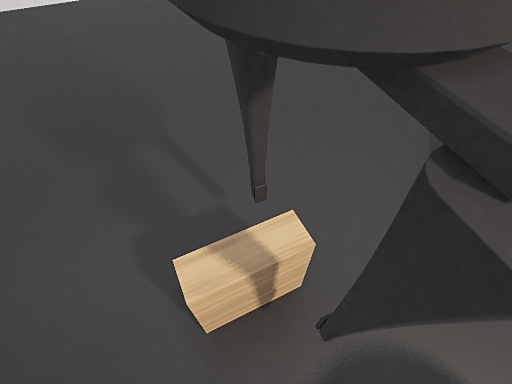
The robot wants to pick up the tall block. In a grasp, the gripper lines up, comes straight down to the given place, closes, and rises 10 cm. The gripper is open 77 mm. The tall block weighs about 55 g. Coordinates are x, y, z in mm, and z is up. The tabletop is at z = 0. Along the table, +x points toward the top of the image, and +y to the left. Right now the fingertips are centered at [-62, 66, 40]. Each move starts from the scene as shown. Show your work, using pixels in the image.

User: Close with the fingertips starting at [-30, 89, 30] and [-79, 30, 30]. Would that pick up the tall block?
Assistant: Open fingertips: [248, 214] and [354, 290]
Their height above the table: 30 mm
Way in: clear.
The fingers overlap it by 31 mm from their tips.
They meet a corner or a slope.
That's too steep for friction to hold.
Answer: No.

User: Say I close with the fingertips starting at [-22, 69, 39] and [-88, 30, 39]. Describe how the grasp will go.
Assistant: Open fingertips: [279, 196] and [361, 302]
Their height above the table: 39 mm
Way in: clear.
Between the pads: nothing. They close 4 mm to the side of it.
Answer: The fingers miss it, and close on air.

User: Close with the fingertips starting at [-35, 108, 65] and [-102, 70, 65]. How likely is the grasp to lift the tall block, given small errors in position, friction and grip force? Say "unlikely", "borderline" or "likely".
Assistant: Open fingertips: [211, 188] and [289, 318]
Their height above the table: 65 mm
Way in: clear.
Between the pads: nothing. They close 4 mm short of it.
Answer: unlikely

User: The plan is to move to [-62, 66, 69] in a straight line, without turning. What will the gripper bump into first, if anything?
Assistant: Path of the gripper's tip: [287, 254] to [292, 228]
Height above the table: 40 mm to 69 mm
Nothing is in the way.
Answer: Nothing
